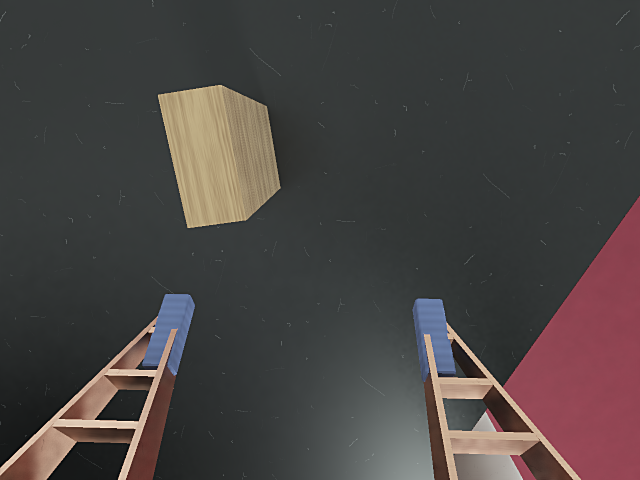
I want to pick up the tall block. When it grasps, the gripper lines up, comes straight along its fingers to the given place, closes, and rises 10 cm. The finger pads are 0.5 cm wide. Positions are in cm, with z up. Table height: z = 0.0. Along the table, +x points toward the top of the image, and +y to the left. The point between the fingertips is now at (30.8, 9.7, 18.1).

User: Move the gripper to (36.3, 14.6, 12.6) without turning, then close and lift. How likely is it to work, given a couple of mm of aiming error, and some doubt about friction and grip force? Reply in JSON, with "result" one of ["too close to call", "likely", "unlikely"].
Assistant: {"result": "likely"}

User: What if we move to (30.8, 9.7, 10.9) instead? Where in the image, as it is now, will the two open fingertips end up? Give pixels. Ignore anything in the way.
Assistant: (239, 246) and (387, 248)

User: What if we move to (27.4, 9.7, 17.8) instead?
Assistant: (203, 382) and (406, 388)

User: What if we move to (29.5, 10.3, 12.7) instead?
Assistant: (219, 282) and (377, 285)

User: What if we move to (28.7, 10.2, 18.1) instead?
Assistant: (185, 355) and (397, 360)
